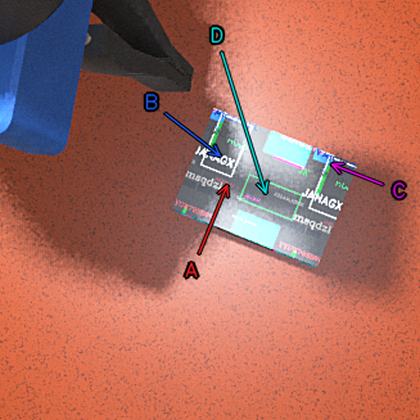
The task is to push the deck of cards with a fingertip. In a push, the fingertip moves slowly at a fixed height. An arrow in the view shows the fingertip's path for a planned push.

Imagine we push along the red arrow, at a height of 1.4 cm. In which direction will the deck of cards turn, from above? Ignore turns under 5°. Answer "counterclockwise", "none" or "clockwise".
clockwise
